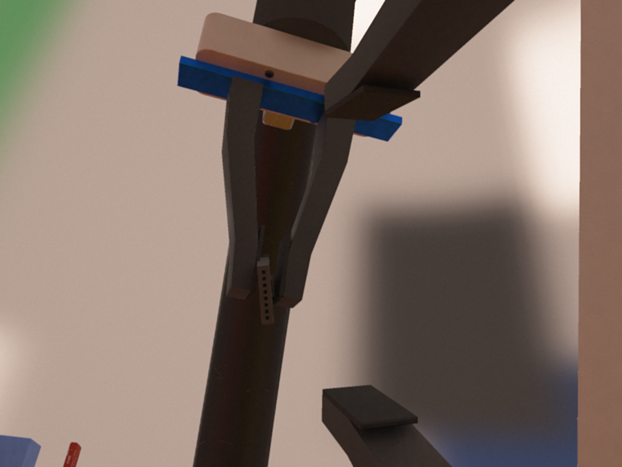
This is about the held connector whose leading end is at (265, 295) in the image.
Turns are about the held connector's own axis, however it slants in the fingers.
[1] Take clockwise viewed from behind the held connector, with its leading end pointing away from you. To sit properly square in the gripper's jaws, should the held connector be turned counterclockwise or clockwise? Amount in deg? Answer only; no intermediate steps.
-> 17° counterclockwise
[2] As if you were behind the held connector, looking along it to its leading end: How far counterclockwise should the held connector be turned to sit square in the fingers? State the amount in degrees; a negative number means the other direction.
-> 17
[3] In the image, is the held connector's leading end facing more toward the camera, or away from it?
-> toward
